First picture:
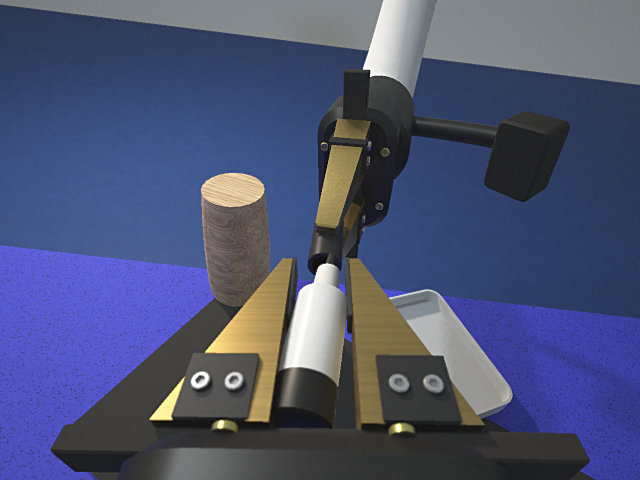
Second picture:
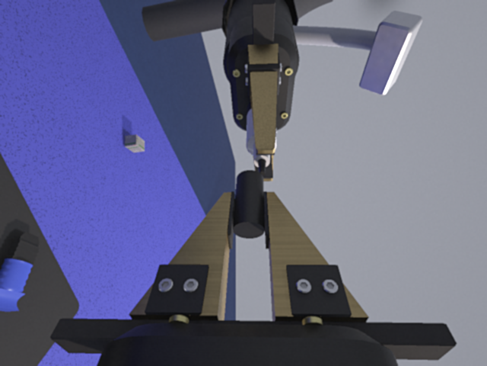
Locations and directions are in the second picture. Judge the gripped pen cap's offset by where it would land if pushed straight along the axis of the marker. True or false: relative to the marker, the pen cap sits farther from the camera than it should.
True

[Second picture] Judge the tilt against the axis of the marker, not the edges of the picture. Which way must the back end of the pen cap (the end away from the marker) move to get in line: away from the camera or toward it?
Toward it

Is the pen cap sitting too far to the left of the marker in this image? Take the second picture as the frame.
Yes

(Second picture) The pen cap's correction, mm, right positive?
6 mm

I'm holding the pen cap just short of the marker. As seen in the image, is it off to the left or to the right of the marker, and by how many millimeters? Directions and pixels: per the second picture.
To the left, 6 mm
